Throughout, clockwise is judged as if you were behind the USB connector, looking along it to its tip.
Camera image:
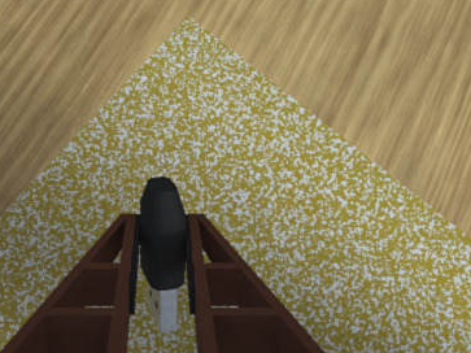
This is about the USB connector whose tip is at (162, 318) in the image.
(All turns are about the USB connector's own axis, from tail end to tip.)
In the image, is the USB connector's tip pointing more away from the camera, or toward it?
Away
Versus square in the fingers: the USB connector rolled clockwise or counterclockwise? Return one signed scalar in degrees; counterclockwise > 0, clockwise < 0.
16
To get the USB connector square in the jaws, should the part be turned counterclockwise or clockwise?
Clockwise
